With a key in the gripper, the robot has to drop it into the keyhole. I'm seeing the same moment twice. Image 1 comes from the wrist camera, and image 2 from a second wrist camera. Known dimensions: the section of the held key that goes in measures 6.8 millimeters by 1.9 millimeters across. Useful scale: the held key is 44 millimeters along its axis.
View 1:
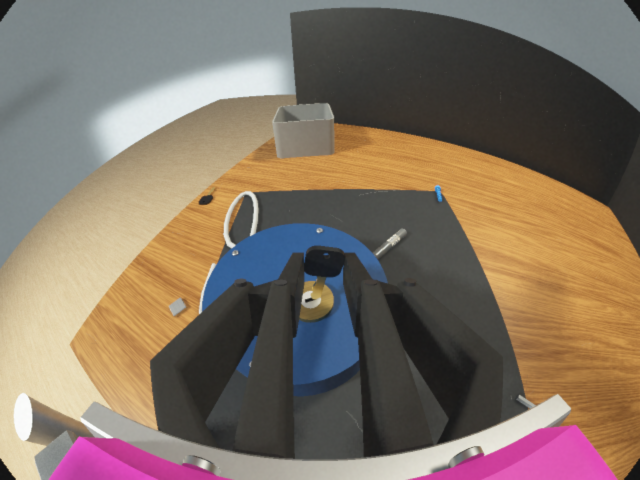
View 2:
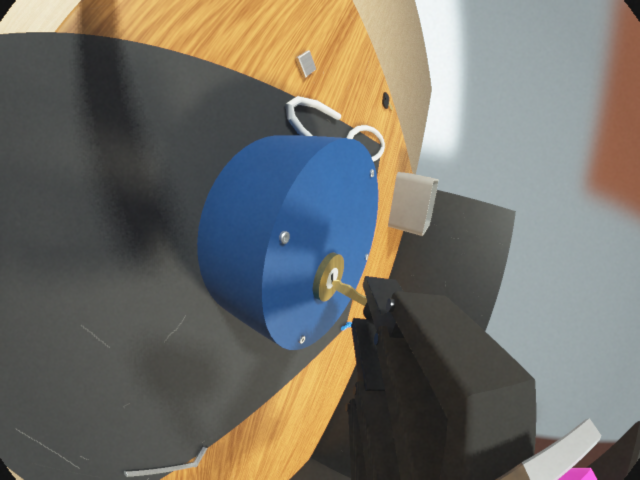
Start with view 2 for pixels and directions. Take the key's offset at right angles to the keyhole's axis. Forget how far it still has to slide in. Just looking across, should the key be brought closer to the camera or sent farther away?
closer
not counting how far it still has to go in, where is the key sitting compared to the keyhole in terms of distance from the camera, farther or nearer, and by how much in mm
farther, 1.9 mm
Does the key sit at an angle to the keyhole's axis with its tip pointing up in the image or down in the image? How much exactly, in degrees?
Up, 8 degrees
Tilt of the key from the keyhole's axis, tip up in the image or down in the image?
Up
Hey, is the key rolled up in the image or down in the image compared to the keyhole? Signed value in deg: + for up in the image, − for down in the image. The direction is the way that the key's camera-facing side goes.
19
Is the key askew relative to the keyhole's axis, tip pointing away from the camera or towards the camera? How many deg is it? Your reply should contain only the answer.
Towards, 9 degrees
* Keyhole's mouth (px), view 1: (310, 299)
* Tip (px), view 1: (314, 298)
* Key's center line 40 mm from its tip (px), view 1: (326, 253)
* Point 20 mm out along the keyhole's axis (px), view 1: (308, 281)
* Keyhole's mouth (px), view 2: (332, 278)
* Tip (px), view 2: (333, 281)
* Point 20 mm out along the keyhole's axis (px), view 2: (363, 290)
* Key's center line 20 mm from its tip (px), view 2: (362, 298)
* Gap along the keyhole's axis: 0.4 mm
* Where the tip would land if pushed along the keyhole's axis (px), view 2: (332, 281)
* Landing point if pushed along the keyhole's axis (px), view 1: (314, 298)
